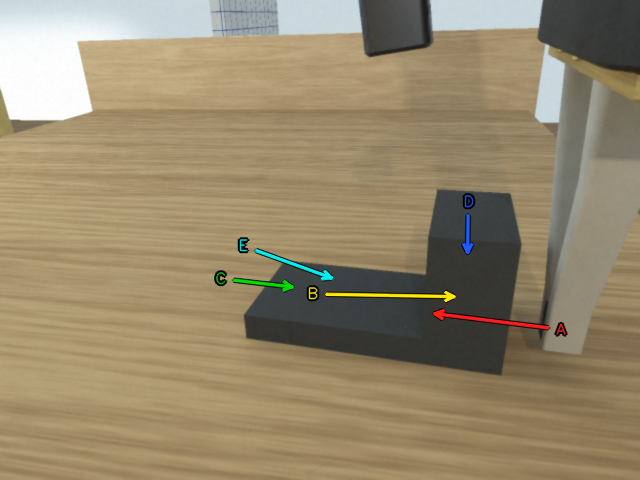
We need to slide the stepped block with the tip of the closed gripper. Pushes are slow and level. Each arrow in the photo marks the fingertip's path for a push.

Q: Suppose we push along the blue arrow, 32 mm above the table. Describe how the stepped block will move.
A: It slides, and turns clockwise by about 15° (seen from above).
